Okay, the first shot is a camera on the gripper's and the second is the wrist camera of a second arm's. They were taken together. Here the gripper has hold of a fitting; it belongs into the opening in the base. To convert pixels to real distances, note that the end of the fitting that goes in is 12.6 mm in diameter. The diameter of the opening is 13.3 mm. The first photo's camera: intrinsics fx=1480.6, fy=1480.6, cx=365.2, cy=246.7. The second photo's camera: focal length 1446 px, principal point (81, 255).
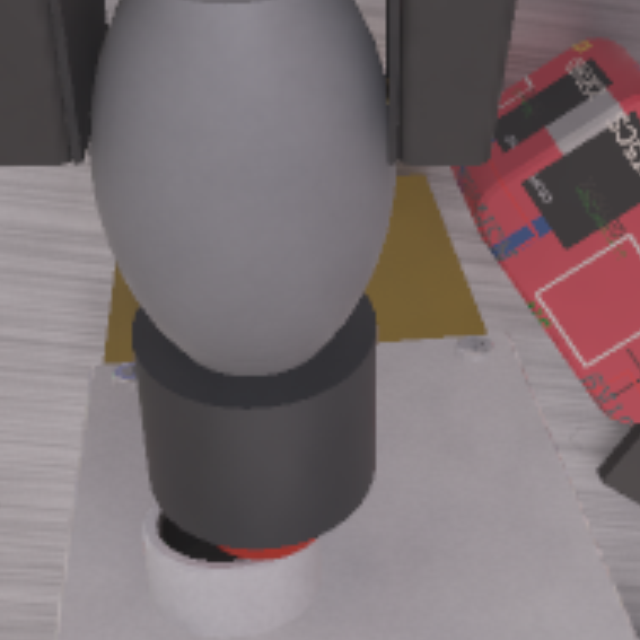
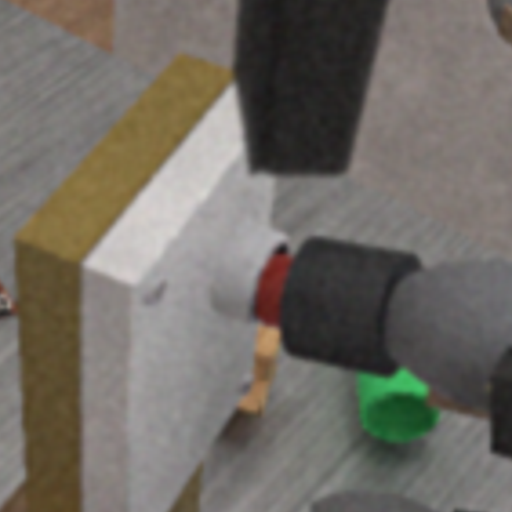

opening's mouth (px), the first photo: (230, 517)
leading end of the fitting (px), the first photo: (265, 511)
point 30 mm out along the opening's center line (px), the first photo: (206, 232)
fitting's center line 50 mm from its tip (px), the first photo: (238, 51)
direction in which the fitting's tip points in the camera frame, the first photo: [0.00, 0.80, 0.60]
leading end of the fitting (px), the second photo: (271, 289)
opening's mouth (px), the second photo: (270, 281)
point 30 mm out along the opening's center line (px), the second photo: (435, 344)
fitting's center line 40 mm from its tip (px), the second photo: (502, 336)
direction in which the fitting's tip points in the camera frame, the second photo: [-0.84, -0.17, 0.52]
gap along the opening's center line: 1 mm
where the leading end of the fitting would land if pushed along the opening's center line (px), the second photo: (263, 286)
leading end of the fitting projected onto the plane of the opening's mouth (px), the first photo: (266, 524)
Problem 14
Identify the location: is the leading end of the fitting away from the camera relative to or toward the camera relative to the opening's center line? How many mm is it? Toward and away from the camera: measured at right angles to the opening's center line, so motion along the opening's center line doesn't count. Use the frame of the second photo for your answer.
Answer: toward, 4 mm
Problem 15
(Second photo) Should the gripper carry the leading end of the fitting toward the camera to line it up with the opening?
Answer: no
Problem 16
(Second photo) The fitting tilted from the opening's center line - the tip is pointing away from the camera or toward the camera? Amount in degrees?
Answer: away, 10°
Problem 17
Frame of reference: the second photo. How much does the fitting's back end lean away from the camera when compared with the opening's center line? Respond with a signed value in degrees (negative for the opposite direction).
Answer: -10
